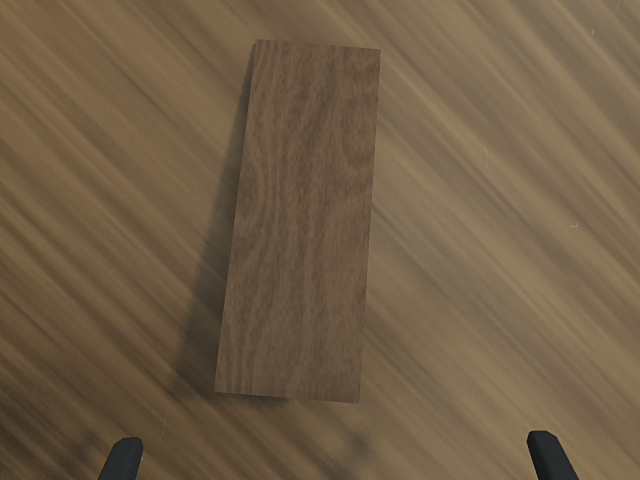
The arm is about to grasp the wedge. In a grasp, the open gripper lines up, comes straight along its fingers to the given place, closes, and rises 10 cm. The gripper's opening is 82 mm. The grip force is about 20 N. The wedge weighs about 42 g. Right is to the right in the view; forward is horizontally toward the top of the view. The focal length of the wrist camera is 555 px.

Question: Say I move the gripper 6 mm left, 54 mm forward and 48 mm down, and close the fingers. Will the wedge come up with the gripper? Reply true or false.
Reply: true
